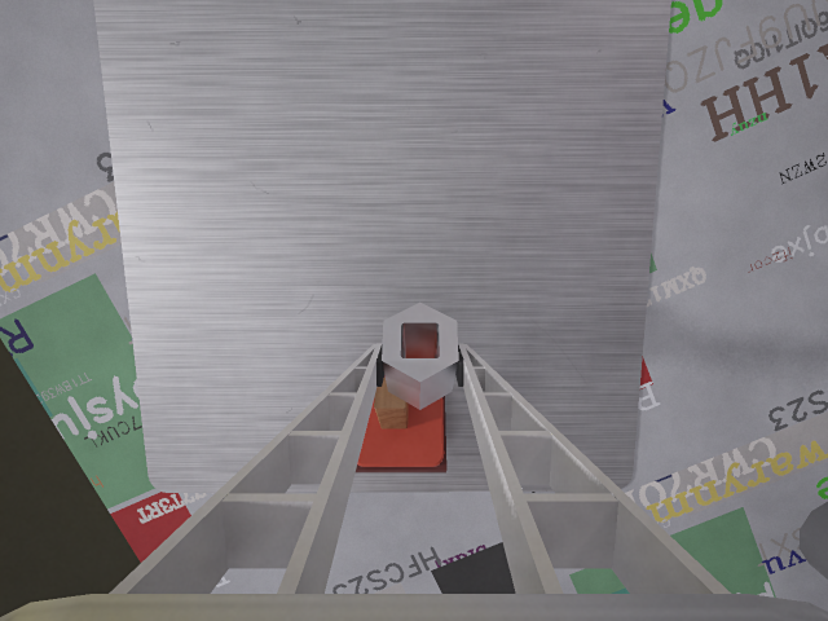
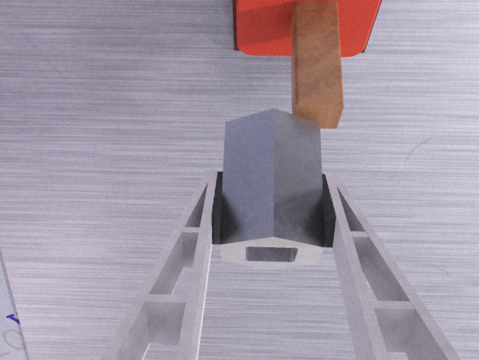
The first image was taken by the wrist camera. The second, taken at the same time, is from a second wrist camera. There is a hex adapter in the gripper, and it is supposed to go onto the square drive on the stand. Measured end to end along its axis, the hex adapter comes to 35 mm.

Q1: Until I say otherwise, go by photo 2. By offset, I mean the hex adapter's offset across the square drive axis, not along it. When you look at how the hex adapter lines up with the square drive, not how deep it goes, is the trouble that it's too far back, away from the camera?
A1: Yes
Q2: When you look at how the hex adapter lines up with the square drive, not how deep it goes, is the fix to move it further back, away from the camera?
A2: No
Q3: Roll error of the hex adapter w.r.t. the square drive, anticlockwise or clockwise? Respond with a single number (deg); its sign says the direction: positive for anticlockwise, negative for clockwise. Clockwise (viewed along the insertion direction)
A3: 0
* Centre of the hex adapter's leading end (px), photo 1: (420, 374)
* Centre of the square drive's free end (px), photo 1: (390, 392)
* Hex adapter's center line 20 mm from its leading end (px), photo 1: (420, 356)
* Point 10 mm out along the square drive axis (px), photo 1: (388, 384)
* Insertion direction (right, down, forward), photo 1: [0.00, 0.48, 0.88]
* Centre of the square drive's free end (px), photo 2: (316, 116)
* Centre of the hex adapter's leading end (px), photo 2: (271, 135)
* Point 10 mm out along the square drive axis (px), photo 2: (318, 149)
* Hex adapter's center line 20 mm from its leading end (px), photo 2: (270, 200)
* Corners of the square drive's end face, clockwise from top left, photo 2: (295, 104), (344, 105), (336, 128), (291, 127)
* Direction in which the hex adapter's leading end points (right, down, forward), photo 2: [0.03, -0.91, 0.41]
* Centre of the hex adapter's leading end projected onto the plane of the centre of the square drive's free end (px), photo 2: (271, 128)
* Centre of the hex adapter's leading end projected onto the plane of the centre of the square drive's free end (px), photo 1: (420, 376)
